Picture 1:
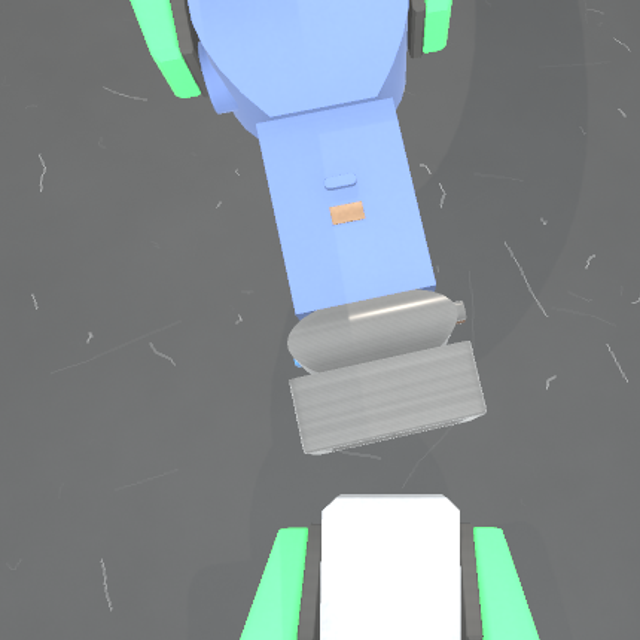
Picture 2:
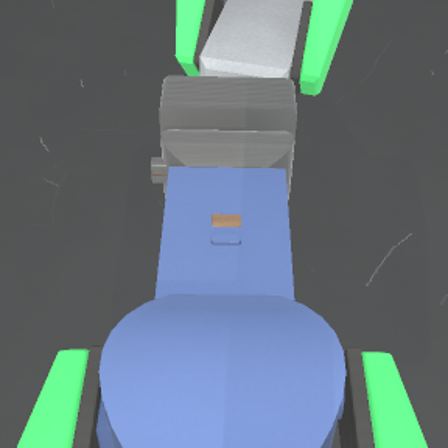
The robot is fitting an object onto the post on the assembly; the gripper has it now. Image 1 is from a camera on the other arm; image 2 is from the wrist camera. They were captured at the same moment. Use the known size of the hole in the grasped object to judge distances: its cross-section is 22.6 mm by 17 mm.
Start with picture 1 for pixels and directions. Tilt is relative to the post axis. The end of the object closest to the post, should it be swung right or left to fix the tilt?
It should be swung left.
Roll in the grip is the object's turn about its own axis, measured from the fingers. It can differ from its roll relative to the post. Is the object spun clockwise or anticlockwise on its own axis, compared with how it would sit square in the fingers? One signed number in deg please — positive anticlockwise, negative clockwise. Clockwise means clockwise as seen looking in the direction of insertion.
0.0
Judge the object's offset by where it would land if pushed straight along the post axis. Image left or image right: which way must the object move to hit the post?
Image left
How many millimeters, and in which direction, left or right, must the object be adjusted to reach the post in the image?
1 mm, left
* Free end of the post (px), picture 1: (391, 495)
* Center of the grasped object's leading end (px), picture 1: (396, 435)
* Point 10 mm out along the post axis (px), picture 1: (391, 434)
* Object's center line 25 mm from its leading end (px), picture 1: (363, 290)
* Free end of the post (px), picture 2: (241, 94)
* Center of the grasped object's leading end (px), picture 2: (228, 118)
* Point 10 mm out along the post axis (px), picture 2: (231, 120)
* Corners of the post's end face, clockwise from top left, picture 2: (205, 68), (278, 79), (275, 120), (206, 109)
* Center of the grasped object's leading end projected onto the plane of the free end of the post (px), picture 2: (238, 93)
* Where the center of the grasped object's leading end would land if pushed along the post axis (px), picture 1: (395, 496)
